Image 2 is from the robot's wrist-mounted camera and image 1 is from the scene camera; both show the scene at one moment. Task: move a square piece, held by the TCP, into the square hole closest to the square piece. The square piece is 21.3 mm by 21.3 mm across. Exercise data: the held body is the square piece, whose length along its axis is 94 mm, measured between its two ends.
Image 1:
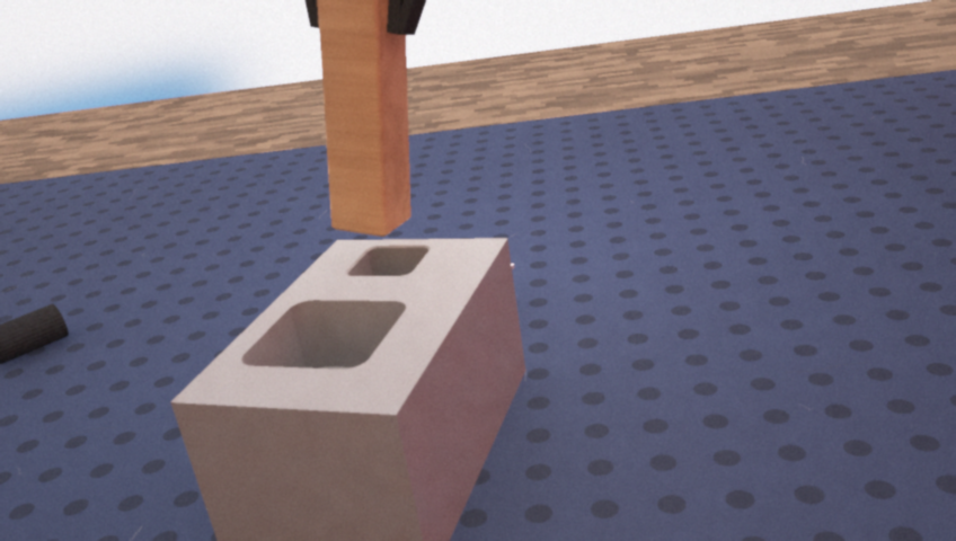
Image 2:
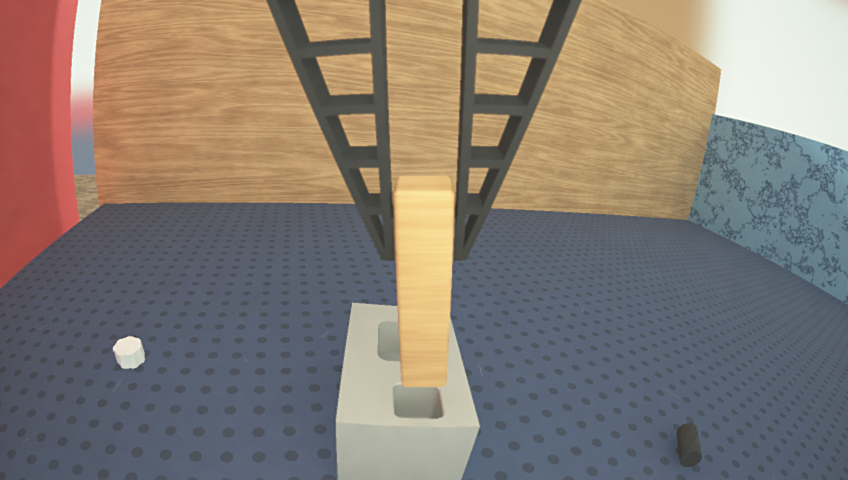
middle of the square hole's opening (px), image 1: (388, 260)
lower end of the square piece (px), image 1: (372, 224)
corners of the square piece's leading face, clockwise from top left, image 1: (333, 229), (360, 211), (409, 218), (384, 237)
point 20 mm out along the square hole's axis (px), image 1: (378, 207)
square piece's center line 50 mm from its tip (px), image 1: (365, 78)
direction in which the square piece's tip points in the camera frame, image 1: [-0.01, 0.92, 0.40]
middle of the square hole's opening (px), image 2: (417, 400)
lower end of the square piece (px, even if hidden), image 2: (424, 372)
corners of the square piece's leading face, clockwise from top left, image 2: (405, 359), (442, 359), (444, 386), (403, 386)
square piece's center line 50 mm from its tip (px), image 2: (424, 286)
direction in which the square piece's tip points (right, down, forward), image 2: [0.00, 0.91, 0.42]
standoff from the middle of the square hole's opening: 0.0156 m
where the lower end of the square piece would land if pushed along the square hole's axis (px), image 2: (420, 395)
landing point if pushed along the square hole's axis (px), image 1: (380, 264)
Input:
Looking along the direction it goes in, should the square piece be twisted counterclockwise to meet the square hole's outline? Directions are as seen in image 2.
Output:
Yes.
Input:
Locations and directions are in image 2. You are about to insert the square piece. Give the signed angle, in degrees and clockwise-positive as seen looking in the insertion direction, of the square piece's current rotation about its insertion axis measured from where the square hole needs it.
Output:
+5°
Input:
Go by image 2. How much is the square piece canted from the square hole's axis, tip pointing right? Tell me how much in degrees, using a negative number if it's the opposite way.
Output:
+7
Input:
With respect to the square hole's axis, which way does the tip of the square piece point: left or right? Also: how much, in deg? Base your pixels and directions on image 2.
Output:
right, 7°
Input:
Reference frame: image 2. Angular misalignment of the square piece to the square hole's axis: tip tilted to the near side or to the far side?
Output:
far side
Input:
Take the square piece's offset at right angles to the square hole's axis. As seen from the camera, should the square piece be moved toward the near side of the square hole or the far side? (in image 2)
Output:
near
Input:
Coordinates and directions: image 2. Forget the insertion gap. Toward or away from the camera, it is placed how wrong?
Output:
Too far away from the camera
